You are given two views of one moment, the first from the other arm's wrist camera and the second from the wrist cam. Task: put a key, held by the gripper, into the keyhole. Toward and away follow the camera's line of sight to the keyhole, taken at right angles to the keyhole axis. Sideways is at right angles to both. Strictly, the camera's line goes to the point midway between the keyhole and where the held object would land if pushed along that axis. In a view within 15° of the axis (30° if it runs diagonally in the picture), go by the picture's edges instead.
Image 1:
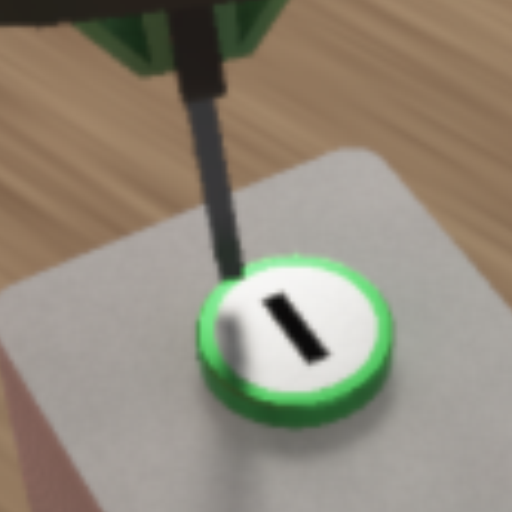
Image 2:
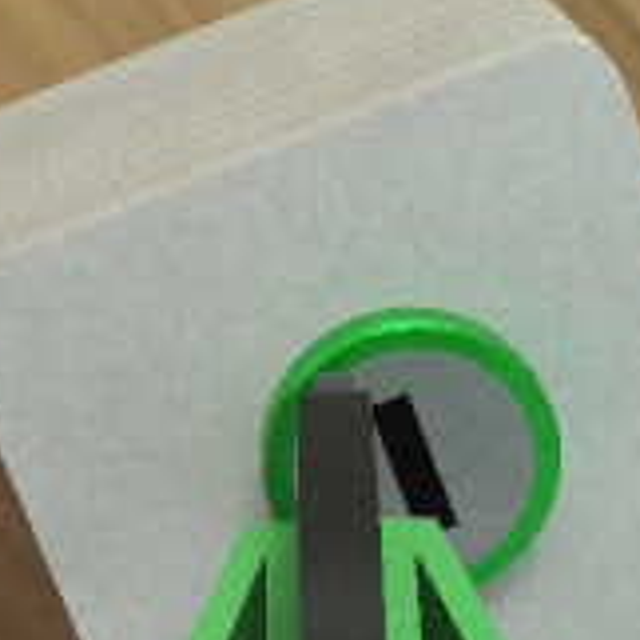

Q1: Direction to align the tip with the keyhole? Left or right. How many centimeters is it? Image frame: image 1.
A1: Right, 0.59 cm
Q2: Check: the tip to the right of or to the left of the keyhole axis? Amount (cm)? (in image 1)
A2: Left, 0.59 cm
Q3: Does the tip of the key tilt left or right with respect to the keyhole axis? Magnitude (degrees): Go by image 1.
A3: Right, 5°
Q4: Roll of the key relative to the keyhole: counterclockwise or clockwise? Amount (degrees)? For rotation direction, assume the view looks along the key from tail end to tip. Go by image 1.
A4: Clockwise, 18°
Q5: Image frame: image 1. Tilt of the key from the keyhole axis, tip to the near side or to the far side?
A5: Far side
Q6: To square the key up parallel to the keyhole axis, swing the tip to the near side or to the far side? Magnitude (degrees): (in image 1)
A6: Near side, 3°
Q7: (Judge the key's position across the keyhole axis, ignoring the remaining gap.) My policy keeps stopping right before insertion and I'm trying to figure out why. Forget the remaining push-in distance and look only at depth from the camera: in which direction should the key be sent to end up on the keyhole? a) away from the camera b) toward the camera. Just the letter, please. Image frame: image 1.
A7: b
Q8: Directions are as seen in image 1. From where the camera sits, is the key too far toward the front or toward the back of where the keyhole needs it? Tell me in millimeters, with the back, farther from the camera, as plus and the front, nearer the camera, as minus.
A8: +5.0 mm
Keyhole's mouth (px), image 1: [295, 327]
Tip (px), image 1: [228, 265]
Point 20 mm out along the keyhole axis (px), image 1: [293, 173]
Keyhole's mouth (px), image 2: [413, 466]
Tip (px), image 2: [333, 395]
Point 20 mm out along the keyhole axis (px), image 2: [461, 589]
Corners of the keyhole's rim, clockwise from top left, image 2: [367, 407], [407, 391], [458, 524], [419, 540]
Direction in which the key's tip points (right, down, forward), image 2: [0.06, -0.29, 0.96]
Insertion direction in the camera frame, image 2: [-0.03, -0.26, 0.97]
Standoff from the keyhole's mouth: 0.32 cm
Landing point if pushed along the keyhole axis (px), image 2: [328, 378]
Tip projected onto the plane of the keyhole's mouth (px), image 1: [230, 288]
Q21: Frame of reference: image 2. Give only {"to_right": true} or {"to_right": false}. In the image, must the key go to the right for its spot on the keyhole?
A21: {"to_right": true}
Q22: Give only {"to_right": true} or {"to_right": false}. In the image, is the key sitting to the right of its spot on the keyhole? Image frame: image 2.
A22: {"to_right": false}
